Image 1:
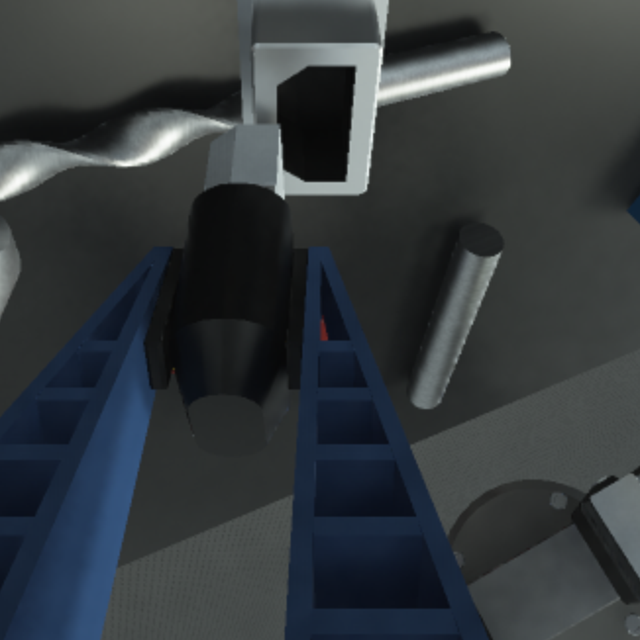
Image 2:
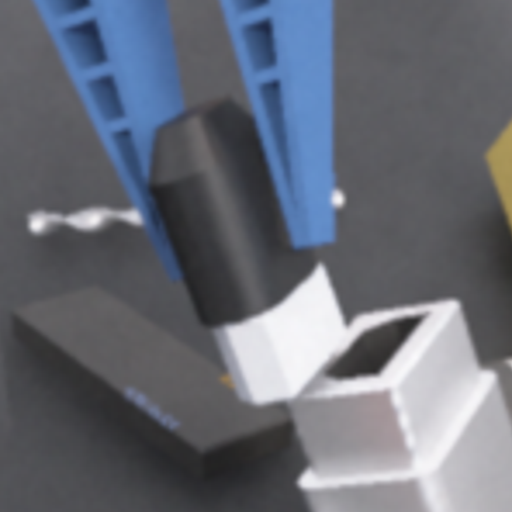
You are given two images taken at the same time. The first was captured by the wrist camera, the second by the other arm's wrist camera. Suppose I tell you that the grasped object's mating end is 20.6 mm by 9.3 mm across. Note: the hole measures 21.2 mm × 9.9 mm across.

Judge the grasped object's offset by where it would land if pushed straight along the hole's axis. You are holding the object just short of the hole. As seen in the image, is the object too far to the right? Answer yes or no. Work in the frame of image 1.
No
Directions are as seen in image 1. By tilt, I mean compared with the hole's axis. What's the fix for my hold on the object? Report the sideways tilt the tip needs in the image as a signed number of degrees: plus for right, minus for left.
-2°
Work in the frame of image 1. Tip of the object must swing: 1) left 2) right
1
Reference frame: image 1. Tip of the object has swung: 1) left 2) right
2
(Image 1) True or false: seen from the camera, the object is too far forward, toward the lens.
False
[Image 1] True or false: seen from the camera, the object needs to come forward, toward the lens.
True
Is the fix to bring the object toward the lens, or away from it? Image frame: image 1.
Toward the lens, 8 mm.
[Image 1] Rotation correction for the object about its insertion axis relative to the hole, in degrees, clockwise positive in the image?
+3
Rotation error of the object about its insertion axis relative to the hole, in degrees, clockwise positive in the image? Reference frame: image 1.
-3
